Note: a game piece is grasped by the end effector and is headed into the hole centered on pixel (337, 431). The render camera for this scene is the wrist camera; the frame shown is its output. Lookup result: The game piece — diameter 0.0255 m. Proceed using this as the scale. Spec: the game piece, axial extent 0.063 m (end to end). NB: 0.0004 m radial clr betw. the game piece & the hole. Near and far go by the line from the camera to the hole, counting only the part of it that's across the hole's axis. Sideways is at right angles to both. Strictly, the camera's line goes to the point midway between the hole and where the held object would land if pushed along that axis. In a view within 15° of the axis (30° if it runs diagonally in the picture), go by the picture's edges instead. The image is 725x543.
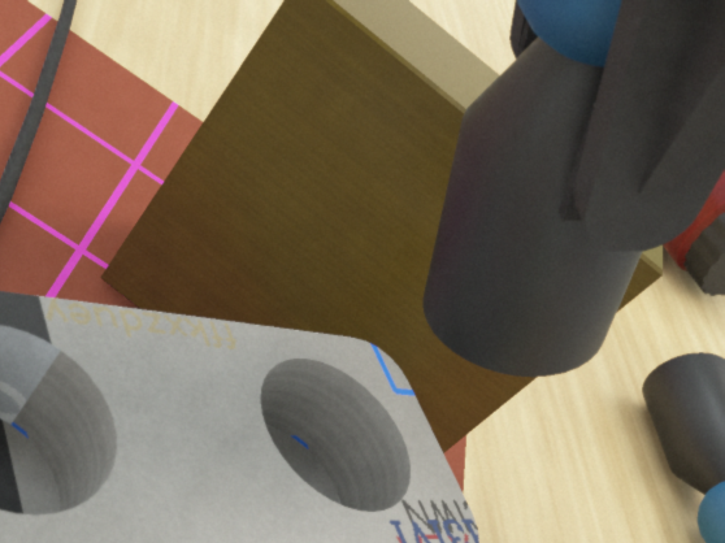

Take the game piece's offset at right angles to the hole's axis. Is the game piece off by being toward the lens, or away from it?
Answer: Away from the lens, 18.9 mm.

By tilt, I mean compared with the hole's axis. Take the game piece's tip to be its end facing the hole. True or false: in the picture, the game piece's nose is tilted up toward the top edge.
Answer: False

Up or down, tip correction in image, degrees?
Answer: Up 23°

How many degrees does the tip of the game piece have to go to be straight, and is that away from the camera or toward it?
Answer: 20°, toward the camera

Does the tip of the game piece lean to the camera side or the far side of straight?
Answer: It leans to the far side, by 20°.
